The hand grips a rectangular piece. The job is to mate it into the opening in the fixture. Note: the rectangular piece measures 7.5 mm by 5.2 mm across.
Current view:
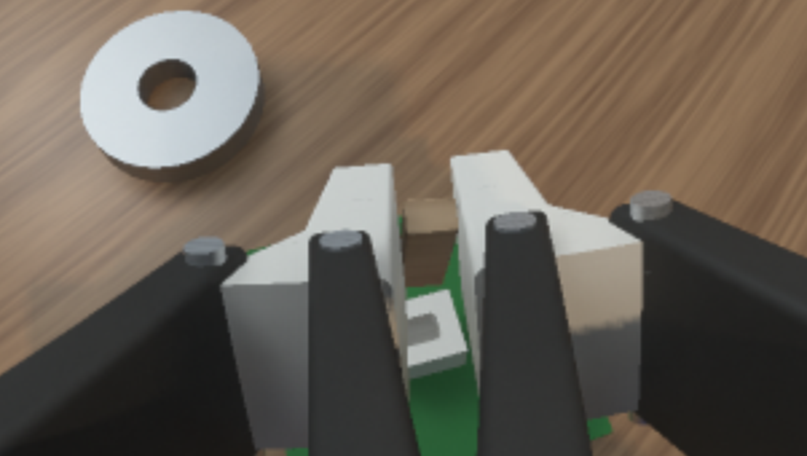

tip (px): [420, 272]
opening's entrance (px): [418, 329]
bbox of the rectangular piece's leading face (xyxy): [396, 256, 443, 288]
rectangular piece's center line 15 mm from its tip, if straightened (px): [417, 241]
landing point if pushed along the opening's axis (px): [423, 328]

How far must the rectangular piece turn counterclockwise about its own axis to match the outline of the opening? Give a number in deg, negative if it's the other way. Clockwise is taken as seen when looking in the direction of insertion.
10

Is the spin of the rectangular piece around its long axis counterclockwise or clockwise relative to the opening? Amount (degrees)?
10° clockwise

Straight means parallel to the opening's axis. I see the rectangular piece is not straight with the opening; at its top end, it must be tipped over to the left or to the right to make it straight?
It must be tipped to the left.

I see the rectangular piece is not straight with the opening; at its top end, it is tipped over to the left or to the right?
It is tipped to the right.
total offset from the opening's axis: 1.1 mm
